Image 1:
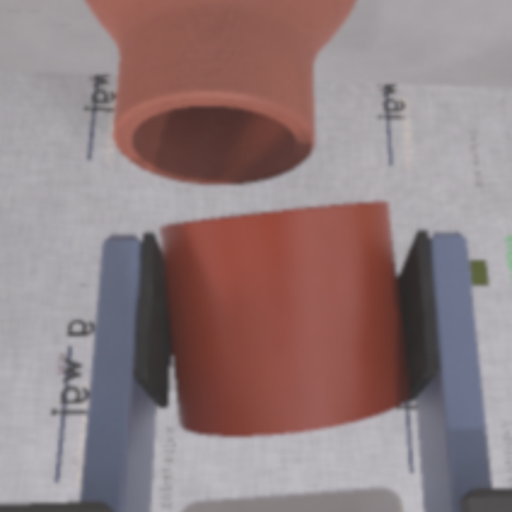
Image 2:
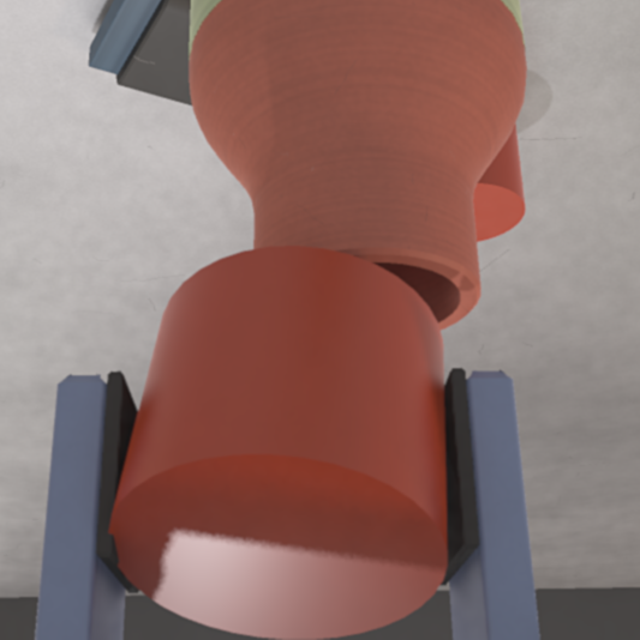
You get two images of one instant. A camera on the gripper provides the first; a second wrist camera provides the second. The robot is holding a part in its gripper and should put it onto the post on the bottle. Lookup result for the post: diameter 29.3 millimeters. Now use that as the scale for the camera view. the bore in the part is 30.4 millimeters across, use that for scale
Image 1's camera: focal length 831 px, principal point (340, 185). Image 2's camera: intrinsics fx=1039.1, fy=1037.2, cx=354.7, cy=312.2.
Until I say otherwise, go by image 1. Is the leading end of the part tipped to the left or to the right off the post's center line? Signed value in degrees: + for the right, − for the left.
-7
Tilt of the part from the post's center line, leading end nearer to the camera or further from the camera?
nearer
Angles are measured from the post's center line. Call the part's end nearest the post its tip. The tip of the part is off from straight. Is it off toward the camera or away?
toward
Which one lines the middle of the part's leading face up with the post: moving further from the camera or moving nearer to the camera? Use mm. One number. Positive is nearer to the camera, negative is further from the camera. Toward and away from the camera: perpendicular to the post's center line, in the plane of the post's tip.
+5.0
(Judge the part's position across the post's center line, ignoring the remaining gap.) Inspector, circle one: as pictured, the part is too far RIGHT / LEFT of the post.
Right
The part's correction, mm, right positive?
-8.9 mm
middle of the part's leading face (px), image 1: (275, 213)
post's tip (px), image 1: (215, 146)
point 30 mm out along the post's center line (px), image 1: (209, 348)
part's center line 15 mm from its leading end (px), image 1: (286, 314)
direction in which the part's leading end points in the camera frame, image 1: [-0.11, -0.99, 0.05]
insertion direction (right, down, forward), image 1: [-0.03, -0.91, 0.41]
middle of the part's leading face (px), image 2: (301, 350)
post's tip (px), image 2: (367, 303)
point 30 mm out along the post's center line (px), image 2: (377, 537)
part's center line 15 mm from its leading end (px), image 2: (290, 450)
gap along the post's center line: 8.6 mm
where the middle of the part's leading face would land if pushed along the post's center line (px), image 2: (300, 286)
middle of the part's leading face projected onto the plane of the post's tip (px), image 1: (275, 162)
